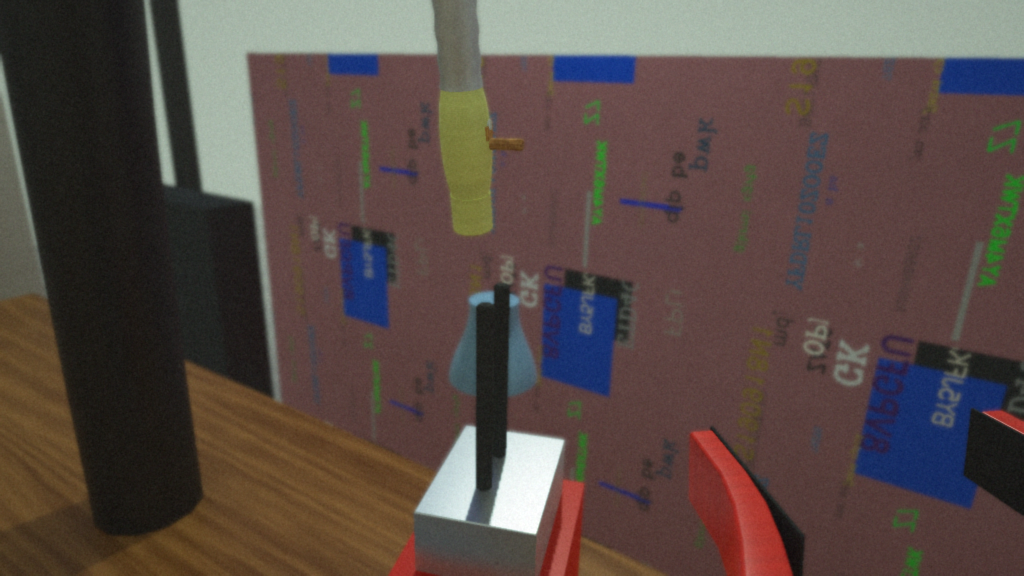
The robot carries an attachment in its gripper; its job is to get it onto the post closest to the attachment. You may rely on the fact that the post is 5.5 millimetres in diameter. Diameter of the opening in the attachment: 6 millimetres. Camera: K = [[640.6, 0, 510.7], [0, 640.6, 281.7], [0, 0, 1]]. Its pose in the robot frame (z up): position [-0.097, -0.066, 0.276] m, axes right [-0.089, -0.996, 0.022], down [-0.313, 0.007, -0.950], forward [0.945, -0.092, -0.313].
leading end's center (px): (473, 228)
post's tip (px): (485, 304)
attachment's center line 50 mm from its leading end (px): (458, 47)
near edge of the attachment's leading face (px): (473, 236)
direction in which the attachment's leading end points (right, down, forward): [0.05, 0.87, 0.48]
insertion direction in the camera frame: [-0.02, 0.95, 0.31]
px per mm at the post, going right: 3.4
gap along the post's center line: 22.4 mm
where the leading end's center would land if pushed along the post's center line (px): (473, 300)
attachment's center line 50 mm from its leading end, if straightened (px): (473, 45)
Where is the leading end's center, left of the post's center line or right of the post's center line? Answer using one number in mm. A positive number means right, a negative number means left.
-3.8
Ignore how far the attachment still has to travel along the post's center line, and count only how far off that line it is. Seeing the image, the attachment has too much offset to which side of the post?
The left
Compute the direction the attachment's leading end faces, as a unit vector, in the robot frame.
[0.18, -0.08, -0.98]
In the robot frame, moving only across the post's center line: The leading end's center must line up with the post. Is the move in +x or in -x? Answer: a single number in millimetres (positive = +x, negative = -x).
-3.1
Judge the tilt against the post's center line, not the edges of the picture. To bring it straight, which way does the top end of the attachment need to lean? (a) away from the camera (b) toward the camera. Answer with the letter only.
a
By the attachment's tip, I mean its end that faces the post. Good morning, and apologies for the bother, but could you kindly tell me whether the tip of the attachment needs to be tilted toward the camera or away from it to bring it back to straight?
Toward
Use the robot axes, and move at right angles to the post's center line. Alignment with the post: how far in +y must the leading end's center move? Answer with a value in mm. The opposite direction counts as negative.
-3.6
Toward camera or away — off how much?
3.0 mm away from the camera.
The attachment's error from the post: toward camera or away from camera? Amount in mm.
Away from camera, 3.0 mm.
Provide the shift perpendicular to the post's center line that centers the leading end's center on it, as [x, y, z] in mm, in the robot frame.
[-3.1, -3.6, 0.0]
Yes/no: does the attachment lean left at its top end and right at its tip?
yes
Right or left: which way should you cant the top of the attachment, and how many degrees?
Right, 4 degrees
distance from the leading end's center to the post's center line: 4.8 mm
